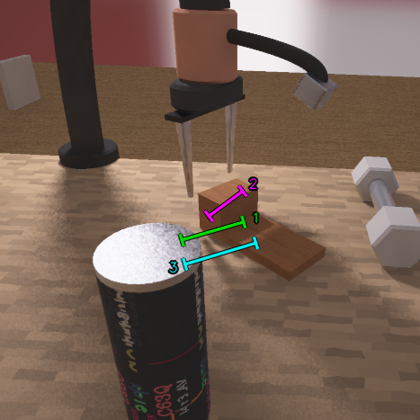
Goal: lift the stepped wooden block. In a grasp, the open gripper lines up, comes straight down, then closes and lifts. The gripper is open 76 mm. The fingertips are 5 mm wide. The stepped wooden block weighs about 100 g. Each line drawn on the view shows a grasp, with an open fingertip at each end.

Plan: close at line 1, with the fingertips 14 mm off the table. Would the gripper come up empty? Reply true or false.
true
